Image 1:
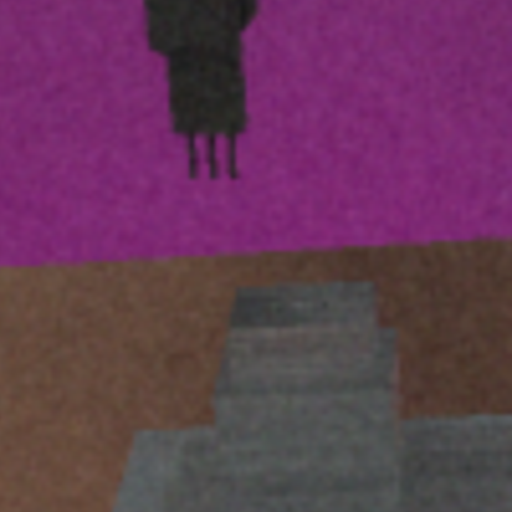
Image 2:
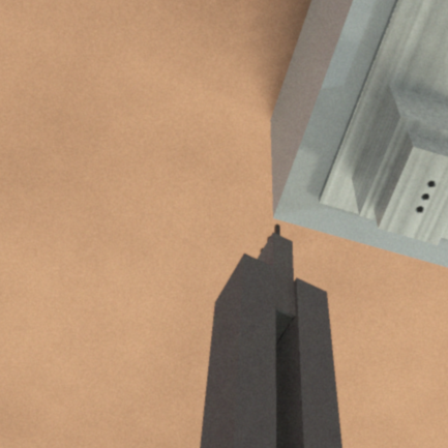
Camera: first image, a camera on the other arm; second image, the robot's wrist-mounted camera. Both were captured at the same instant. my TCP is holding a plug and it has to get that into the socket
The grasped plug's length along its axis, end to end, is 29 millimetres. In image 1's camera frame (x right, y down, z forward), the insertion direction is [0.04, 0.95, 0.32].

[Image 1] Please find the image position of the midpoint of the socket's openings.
(302, 305)
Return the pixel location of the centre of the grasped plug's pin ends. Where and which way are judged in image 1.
(213, 178)
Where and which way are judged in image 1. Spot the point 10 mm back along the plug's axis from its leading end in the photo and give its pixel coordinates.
(208, 102)
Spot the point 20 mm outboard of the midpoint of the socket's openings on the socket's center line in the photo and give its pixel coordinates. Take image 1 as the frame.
(289, 143)
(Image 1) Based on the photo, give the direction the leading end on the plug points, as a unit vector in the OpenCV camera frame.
[0.02, 0.95, 0.31]
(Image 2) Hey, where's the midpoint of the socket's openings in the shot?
(425, 197)
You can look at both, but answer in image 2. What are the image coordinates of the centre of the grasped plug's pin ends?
(270, 238)
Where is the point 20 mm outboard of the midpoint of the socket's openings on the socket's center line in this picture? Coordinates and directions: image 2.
(446, 255)
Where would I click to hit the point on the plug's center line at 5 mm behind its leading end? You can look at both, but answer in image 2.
(270, 252)
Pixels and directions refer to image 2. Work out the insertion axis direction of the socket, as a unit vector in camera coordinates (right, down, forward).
[0.04, -0.48, 0.88]
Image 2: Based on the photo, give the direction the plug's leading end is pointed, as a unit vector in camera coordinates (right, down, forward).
[0.06, -0.46, 0.89]
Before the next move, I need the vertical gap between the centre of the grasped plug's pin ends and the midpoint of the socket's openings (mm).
6.2
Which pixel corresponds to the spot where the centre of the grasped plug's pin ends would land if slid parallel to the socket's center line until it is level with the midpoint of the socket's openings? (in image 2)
(269, 221)
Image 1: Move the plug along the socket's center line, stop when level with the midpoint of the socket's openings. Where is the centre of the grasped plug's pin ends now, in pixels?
(218, 224)
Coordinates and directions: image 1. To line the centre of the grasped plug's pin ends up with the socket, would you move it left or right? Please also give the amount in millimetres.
9.1 mm right
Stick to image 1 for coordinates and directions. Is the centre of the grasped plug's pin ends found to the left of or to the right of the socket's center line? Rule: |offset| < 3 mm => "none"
left
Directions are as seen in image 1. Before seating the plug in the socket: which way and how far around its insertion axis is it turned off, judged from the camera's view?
clockwise 10.1°
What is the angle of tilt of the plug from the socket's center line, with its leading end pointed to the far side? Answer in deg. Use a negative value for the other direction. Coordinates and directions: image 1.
-0.9
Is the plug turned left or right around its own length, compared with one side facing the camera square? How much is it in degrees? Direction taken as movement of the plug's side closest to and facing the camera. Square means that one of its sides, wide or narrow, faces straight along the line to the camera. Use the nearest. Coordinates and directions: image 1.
Unclear from this view: somewhere between 53.0 deg left and 5.0 deg left. I'd look again from closer, or from another side.
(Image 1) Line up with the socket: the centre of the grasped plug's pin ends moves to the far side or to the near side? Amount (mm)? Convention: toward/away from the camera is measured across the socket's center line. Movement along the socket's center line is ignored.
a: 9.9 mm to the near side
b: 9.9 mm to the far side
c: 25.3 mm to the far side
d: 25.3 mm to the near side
d
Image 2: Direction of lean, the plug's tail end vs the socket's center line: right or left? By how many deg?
0.5 deg left
